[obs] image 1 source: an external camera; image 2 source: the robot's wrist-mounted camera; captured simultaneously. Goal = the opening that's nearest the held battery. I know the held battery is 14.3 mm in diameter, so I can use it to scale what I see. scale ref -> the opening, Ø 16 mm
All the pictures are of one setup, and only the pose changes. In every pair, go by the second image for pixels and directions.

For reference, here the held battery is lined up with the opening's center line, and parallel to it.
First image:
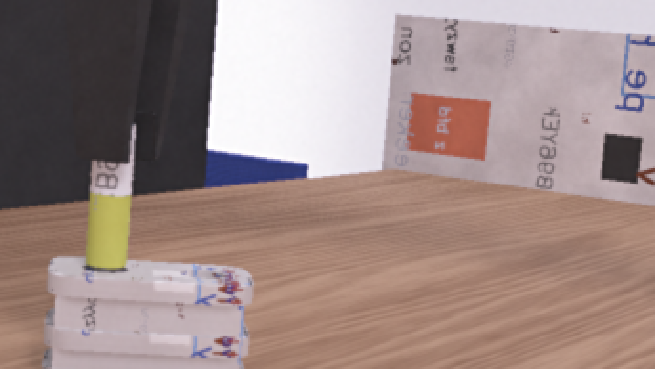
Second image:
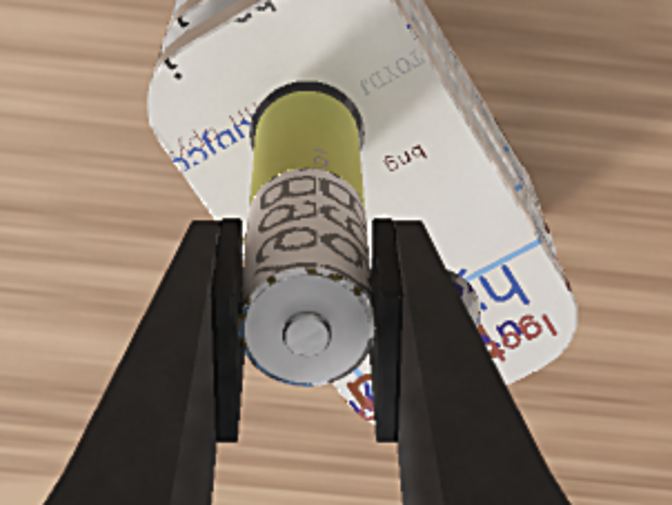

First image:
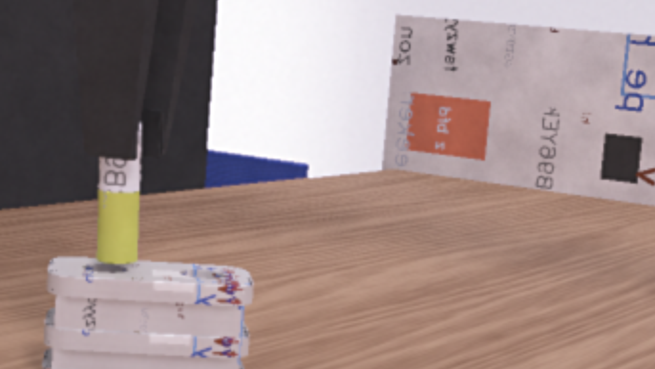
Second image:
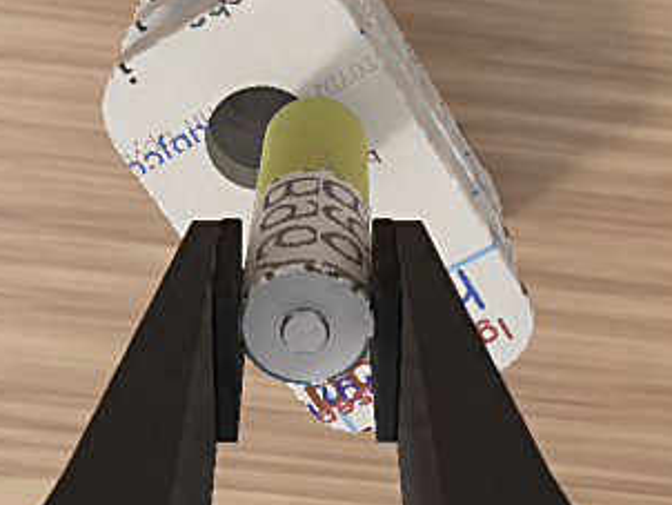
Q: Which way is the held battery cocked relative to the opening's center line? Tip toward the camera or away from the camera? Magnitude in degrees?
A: 1 degree away

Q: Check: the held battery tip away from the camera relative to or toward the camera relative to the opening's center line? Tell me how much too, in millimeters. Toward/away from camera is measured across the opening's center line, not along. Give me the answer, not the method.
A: 0 mm

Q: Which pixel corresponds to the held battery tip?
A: (315, 144)

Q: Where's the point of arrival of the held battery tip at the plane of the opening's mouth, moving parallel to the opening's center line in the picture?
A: (315, 138)

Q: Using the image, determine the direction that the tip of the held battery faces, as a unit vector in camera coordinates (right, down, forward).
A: [0.03, -0.37, 0.93]

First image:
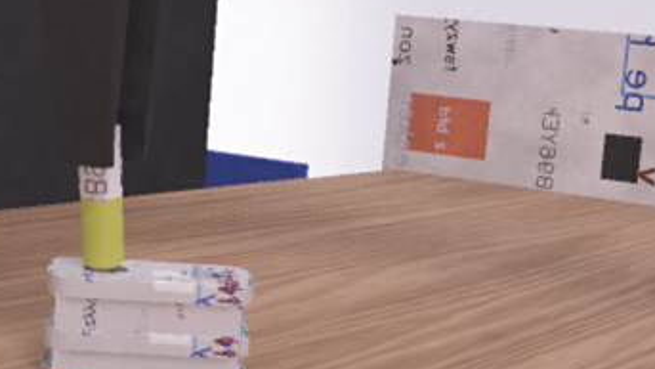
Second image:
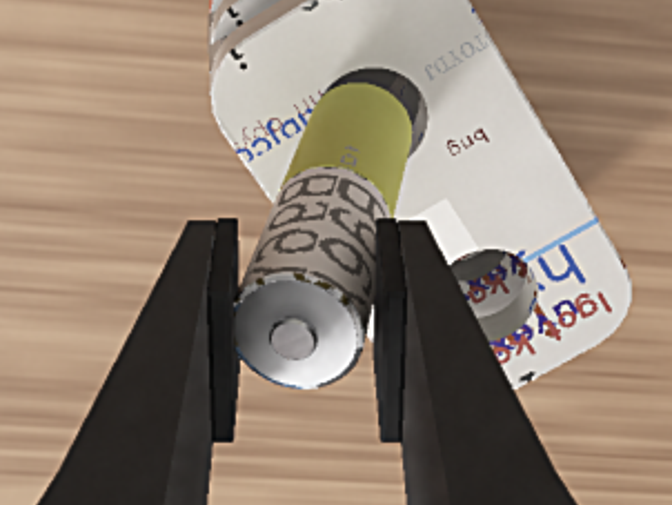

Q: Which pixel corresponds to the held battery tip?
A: (360, 129)

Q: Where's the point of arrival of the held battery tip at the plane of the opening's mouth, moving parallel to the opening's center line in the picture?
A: (358, 122)

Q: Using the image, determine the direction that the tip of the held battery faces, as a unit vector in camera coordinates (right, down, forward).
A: [0.17, -0.42, 0.89]

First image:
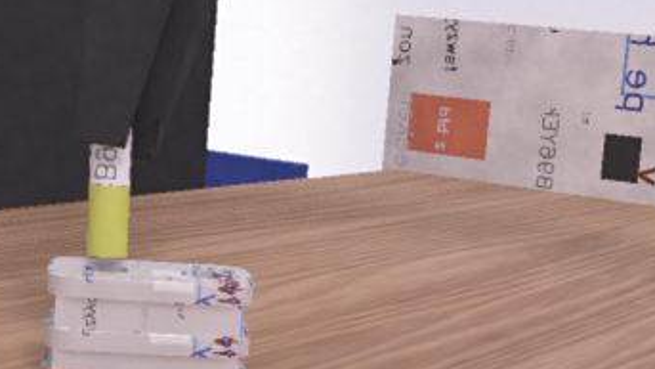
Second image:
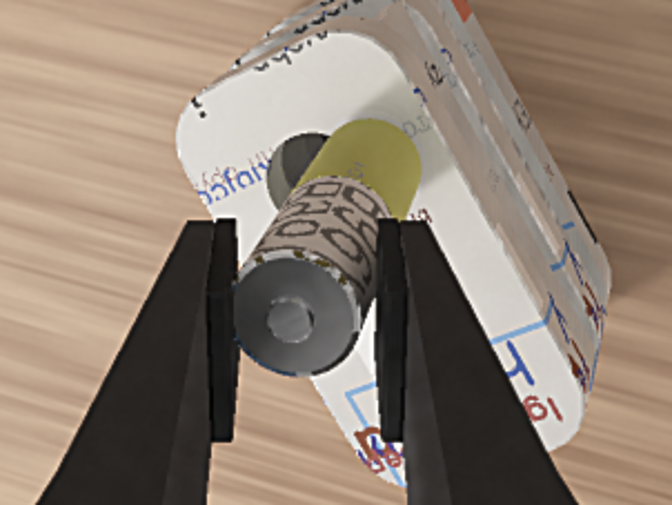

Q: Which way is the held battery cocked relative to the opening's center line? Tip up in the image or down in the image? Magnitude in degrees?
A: 5 degrees down

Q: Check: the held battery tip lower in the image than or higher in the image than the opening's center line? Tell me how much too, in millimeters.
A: 5 mm higher

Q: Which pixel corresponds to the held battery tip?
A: (370, 167)

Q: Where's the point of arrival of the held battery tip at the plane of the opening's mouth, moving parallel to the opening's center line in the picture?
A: (375, 160)

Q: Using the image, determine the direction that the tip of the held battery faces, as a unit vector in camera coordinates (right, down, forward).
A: [0.21, -0.28, 0.94]

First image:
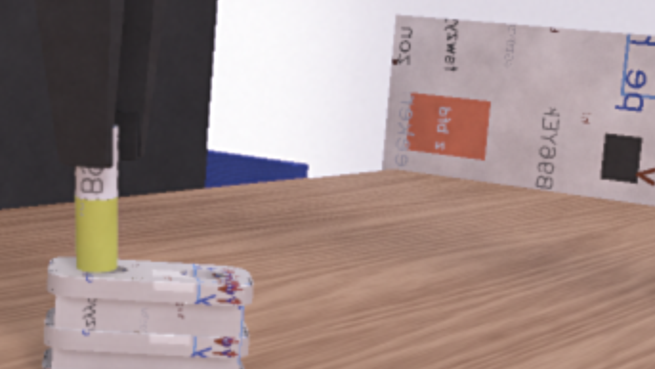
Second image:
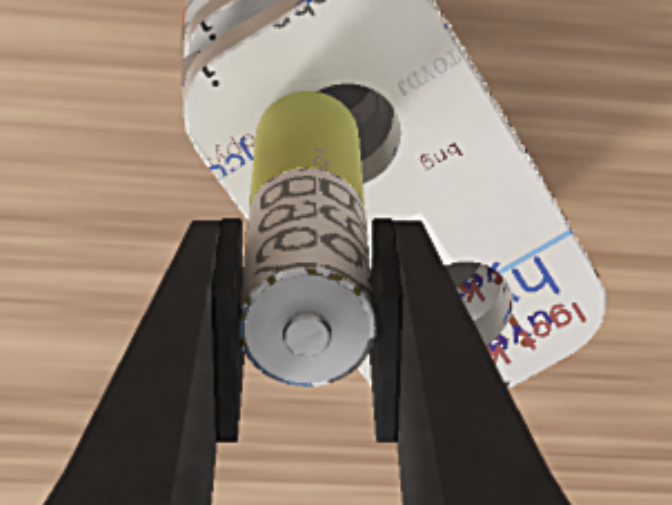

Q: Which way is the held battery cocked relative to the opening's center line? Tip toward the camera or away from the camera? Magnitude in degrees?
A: 2 degrees away

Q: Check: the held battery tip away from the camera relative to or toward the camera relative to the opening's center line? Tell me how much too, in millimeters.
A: 2 mm toward

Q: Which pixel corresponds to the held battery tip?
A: (307, 138)

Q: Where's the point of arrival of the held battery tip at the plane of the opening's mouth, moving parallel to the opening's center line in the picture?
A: (306, 135)

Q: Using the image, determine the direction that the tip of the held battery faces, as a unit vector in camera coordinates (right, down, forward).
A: [0.00, -0.39, 0.92]
